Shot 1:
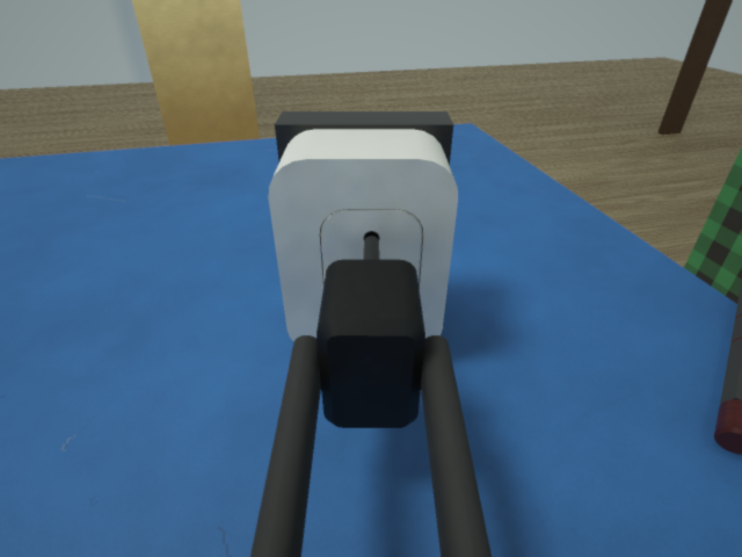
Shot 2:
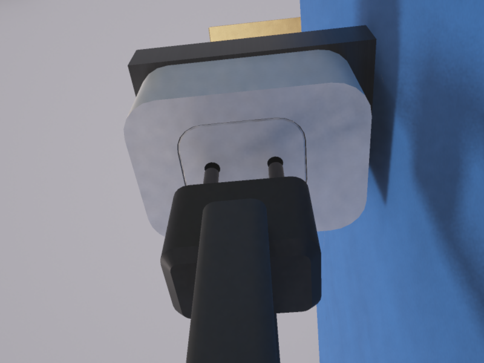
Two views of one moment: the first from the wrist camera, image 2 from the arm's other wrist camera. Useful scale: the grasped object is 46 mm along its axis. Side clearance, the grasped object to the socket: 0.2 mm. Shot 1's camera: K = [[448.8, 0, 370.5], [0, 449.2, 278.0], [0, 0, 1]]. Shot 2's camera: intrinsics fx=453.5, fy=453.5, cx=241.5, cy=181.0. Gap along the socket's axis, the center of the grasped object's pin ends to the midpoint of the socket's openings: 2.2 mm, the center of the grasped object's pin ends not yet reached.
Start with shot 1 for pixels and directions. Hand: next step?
It's lined up and straight, so slide it straight in.
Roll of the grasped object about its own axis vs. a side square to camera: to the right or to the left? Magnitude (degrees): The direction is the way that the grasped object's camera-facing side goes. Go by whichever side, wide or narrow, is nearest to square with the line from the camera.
0°
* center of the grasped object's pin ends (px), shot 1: [371, 269]
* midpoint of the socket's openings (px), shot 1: [371, 265]
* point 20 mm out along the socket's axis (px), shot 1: [371, 306]
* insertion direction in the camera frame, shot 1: [0.00, -0.57, 0.82]
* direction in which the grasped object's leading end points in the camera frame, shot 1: [0.00, -0.57, 0.82]
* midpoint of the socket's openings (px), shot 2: [243, 166]
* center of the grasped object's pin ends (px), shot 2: [243, 170]
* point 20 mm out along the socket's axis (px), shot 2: [243, 207]
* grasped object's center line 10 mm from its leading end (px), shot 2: [243, 190]
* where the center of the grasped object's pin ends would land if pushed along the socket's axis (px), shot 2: [243, 166]
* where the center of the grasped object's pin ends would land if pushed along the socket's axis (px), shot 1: [371, 265]
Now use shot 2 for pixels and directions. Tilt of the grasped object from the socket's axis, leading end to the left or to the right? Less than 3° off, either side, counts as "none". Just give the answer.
none
